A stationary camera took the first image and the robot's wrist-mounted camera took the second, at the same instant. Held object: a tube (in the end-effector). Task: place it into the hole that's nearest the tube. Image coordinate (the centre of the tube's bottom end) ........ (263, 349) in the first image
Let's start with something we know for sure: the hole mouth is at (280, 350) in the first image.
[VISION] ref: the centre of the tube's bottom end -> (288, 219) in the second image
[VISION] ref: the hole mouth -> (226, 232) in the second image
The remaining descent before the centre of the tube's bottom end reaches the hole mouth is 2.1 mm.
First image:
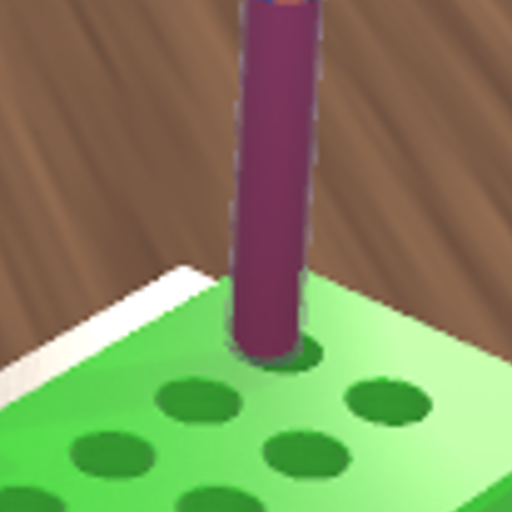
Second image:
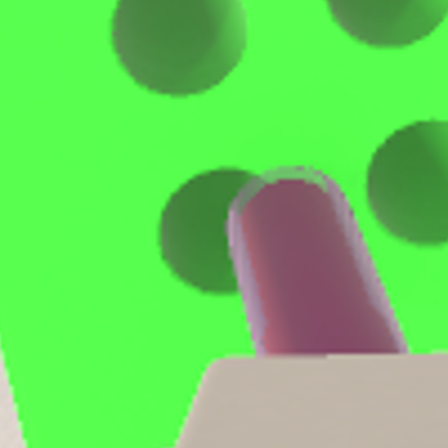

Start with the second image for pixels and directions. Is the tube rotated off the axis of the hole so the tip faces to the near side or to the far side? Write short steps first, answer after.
Tip at (288, 219)
10 mm back along its center line: (307, 280)
If it were straight, that would be at (307, 275)
The difference has a component of 5.1 px to the far side
At about 15.82 px/mm, that's 5.1 / 15.82 = 0.3 mm
Its rear end leans asin(0.3 / 10) = 2° that way, so its tip points to the near side
Final answer: Near side
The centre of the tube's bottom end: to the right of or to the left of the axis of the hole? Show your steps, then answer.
Tip at (288, 219), hole at (226, 232)
Gap along the axis ≈ 2.1 mm
Pushed straight in, it lands at (284, 209)
Its miss has a component of 62.0 px right
Scale that way ≈ 15.51 px/mm
Offset = 62.0 / 15.51 = 4.0 mm
Final answer: Right
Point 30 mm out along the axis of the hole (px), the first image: (302, 94)
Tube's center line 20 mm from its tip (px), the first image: (273, 176)
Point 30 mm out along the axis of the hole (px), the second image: (278, 429)
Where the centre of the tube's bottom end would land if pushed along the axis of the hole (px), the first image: (262, 366)
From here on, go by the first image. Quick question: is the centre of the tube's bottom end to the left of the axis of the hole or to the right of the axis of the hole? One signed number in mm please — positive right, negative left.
-1.8
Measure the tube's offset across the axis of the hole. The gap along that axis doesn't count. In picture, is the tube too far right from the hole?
No
